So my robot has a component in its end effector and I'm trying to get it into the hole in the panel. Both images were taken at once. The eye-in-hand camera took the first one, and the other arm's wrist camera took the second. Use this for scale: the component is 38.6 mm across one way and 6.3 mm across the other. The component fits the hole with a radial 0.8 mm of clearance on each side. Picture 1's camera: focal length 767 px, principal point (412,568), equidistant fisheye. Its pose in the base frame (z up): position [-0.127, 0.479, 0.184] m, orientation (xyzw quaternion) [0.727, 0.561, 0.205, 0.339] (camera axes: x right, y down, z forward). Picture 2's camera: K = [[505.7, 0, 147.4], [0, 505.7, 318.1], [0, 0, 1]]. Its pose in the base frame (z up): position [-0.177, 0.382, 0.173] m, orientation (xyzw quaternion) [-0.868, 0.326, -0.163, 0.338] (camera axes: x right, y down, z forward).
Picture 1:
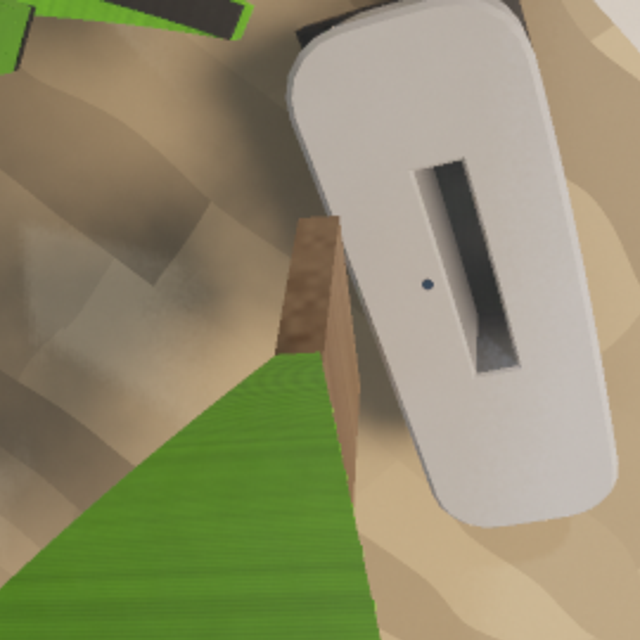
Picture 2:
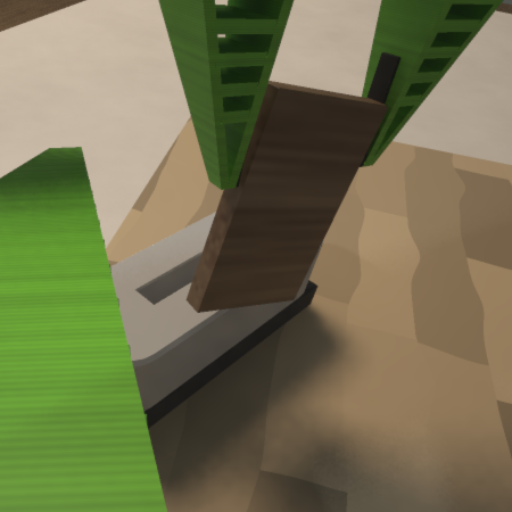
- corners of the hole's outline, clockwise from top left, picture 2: (137,290), (220,242), (237,253), (154,303)
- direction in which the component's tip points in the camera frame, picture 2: [-0.24, 0.79, 0.56]
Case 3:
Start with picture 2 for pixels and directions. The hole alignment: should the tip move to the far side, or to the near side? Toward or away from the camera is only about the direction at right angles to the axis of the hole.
far side
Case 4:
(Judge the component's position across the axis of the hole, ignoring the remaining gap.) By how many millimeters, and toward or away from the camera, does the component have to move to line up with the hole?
14.7 mm away from the camera.
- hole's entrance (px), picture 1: (469,274)
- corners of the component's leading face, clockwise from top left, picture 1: (298,217), (339,215), (360,385), (326,386)
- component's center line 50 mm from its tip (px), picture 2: (310,138)
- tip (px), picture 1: (332,308)
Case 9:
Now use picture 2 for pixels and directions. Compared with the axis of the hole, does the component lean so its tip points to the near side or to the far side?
near side
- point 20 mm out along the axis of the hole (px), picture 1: (466,329)
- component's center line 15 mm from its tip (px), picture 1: (326,370)
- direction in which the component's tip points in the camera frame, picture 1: [0.00, -0.87, 0.50]
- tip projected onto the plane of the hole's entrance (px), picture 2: (239,311)
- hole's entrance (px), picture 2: (189,270)
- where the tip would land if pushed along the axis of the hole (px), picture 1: (336,296)
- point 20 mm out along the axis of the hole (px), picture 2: (197,221)
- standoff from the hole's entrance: 4.9 mm
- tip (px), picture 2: (242,300)
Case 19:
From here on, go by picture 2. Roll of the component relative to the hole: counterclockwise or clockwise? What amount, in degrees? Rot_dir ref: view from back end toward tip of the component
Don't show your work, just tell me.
clockwise, 15°
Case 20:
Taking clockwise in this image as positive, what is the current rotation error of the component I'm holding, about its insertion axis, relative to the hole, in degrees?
+15°
